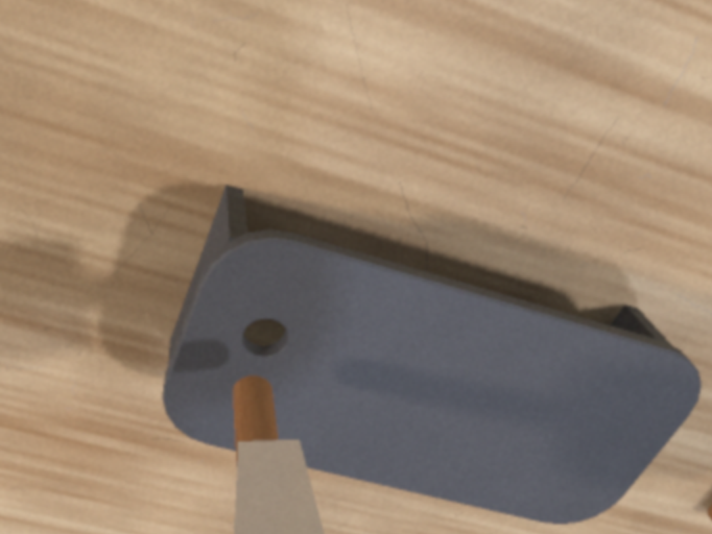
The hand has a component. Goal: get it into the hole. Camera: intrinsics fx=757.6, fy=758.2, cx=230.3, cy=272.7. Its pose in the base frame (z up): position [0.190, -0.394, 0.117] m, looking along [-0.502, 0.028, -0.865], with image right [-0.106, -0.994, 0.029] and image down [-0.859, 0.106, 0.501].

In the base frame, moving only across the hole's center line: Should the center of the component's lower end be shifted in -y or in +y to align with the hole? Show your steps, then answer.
Move right ≈ 2.6 mm, along [-0.01, -1.00, 0.00]
Move away from the camera ≈ -2.0 mm, along [-1.00, 0.01, 0.00]
y: 2.6 × -1.0 + -2.0 × 0.01 = -2.6 mm
Answer: -y

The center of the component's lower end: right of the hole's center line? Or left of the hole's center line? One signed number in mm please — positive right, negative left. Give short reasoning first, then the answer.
Leading end at (252, 389), hole at (265, 338)
Gap along the axis ≈ 9.5 mm
Pushed straight in, it lands at (249, 350)
Its miss has a component of 17.3 px left
Scale that way ≈ 6.54 px/mm
Offset = 17.3 / 6.54 = 2.6 mm
Answer: -2.6

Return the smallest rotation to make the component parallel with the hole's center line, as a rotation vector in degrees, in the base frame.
[0, 0, 0]

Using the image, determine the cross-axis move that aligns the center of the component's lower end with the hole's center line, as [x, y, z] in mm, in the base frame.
[2.0, -2.7, 0.0]

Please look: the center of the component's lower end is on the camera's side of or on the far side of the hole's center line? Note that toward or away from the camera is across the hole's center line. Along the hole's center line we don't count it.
far side

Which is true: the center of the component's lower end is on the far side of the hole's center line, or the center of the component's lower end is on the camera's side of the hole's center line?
far side

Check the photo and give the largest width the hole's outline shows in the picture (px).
46 px

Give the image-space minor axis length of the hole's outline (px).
37 px

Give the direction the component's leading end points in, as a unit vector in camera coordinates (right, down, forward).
[-0.03, -0.50, 0.86]
